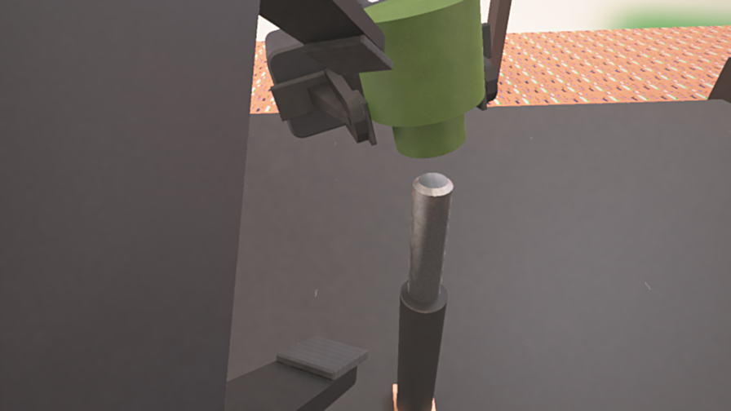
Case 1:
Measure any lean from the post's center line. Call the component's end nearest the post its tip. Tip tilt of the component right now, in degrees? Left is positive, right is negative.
-11°
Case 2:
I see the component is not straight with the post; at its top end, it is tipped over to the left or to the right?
It is tipped to the left.
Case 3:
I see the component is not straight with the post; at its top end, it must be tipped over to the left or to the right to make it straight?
It must be tipped to the right.
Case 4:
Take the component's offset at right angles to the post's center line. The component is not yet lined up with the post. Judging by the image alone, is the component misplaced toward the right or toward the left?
Toward the left
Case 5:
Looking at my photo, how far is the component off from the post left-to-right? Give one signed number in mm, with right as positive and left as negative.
-2.3 mm
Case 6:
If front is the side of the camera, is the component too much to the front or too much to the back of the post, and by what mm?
Too much to the back, 4.7 mm.
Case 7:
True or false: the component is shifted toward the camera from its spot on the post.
False
